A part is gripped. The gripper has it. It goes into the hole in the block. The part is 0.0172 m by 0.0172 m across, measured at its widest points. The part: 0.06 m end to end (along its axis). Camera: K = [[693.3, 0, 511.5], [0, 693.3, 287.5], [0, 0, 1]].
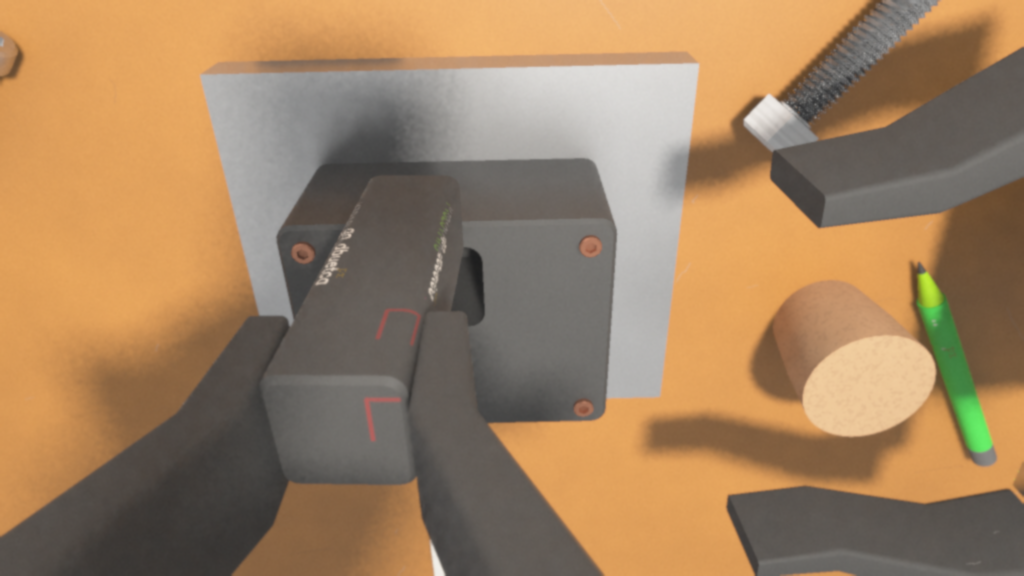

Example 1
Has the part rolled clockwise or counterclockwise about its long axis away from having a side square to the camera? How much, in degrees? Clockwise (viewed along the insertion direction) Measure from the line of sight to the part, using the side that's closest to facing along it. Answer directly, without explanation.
counterclockwise, 22.5°
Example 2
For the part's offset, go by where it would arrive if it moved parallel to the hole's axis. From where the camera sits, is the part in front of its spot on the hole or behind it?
in front
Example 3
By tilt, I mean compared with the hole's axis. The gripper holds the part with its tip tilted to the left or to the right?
The tip is tilted to the right.
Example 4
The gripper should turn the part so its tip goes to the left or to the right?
So the tip goes to the left.
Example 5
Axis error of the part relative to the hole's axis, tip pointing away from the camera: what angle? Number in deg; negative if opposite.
-0.8
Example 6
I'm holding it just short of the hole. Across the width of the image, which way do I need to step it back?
To the right.
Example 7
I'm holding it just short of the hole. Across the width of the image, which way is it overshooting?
To the left.
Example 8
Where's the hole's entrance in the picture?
(437, 288)
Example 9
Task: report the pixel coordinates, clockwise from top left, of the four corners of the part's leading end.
(371, 178), (455, 177), (460, 252), (381, 252)
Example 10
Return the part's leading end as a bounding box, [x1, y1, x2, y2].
[371, 177, 460, 252]
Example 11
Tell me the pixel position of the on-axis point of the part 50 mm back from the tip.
(358, 381)
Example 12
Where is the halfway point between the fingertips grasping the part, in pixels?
(364, 371)
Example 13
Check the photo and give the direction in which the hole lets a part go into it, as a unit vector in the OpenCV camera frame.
[-0.01, -0.52, 0.86]
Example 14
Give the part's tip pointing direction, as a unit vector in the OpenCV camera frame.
[0.04, -0.52, 0.85]
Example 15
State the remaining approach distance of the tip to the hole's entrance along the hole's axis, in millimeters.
3.4 mm
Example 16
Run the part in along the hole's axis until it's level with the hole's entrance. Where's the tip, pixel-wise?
(419, 208)
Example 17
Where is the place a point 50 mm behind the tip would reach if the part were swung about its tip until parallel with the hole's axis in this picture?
(377, 380)
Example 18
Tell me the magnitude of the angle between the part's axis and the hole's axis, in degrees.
2.7°
